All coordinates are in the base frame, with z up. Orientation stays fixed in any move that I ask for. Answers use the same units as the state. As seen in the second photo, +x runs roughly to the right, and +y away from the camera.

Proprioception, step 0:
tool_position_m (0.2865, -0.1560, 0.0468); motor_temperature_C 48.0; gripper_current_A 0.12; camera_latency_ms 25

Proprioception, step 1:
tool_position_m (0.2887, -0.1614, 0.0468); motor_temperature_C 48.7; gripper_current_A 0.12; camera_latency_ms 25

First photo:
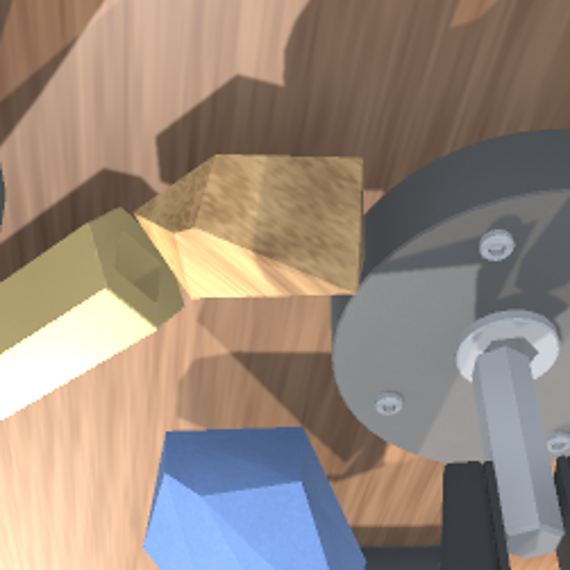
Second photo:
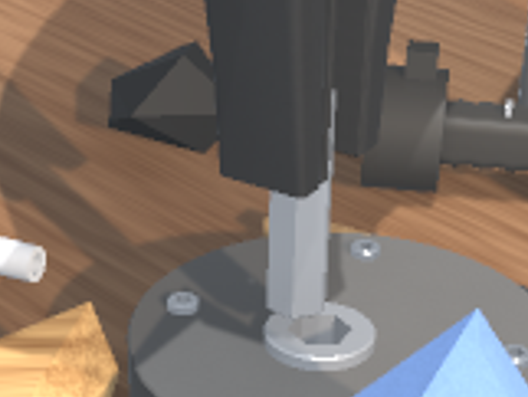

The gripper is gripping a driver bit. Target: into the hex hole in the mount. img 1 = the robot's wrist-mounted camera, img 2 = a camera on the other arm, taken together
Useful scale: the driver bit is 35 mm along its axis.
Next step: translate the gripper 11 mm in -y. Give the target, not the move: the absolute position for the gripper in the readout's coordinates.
(0.2887, -0.1724, 0.0468)
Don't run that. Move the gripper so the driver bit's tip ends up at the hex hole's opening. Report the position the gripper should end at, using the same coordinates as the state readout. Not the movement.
(0.2926, -0.1612, 0.0425)
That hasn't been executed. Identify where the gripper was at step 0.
(0.2865, -0.1560, 0.0468)
